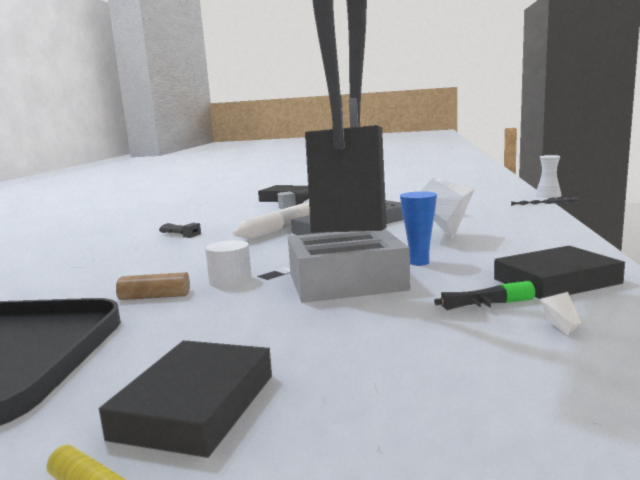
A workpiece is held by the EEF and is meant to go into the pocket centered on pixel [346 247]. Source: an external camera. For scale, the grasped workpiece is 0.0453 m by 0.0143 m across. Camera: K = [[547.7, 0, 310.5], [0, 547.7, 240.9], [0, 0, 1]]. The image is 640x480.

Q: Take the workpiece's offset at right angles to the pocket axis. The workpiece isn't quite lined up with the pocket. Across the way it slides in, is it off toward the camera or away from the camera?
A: toward
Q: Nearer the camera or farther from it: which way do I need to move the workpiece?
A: Farther from it.
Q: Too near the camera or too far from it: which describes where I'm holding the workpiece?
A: Too near the camera.
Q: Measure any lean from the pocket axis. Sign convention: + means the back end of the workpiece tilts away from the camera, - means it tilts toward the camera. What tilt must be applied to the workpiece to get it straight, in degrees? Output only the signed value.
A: -8.6
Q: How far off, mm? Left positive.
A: -1.8 mm
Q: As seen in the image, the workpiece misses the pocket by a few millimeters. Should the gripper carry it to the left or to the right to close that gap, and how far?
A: To the left, 1.8 mm
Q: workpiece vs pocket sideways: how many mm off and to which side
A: 1.8 mm, right
